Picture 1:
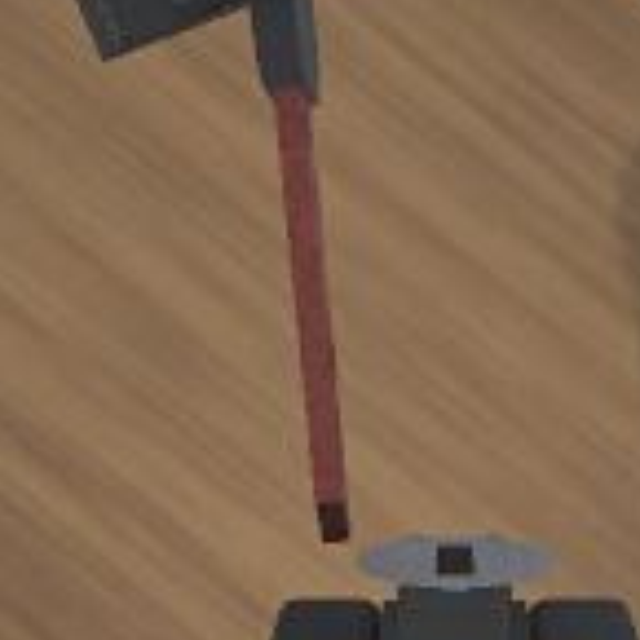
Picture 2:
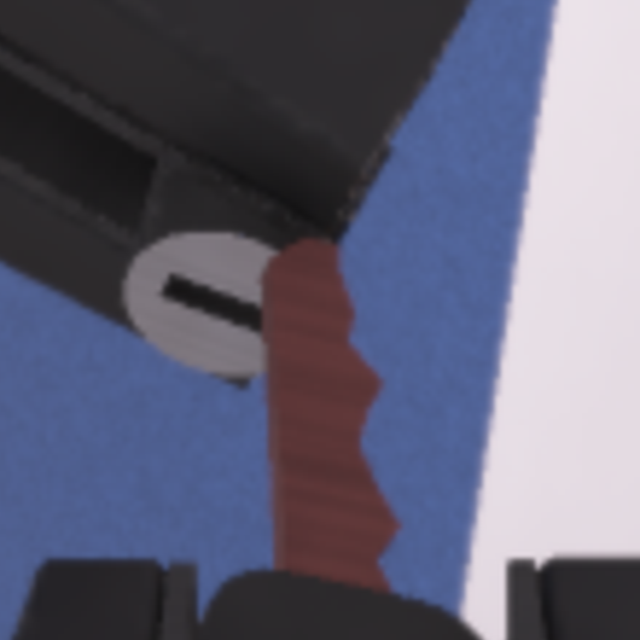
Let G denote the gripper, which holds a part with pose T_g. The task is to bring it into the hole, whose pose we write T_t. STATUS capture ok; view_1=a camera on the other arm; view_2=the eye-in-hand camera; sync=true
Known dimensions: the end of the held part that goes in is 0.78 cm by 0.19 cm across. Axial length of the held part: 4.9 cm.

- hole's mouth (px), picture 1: (454, 561)
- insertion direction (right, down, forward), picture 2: [0.14, -0.77, 0.63]
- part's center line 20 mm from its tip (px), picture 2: (333, 467)
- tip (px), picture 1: (337, 540)
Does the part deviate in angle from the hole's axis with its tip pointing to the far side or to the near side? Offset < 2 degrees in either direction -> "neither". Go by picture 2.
far side
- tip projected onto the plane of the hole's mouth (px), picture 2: (318, 247)
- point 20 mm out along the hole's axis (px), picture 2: (169, 520)
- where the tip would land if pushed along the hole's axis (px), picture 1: (337, 546)
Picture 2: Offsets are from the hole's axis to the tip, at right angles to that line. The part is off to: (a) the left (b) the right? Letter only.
b
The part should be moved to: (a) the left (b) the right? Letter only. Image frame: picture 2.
a
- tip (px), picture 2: (317, 251)
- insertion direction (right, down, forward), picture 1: [0.00, 0.96, 0.29]
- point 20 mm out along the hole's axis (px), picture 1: (454, 268)
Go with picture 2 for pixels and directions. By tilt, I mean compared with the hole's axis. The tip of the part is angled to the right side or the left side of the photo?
It is angled to the left side.
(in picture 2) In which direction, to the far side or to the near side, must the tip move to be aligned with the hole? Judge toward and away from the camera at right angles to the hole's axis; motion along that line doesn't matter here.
far side
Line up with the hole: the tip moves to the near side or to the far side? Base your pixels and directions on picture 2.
far side
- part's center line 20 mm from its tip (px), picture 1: (308, 256)
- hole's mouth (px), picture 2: (222, 305)
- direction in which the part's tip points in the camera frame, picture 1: [0.09, 0.99, 0.12]
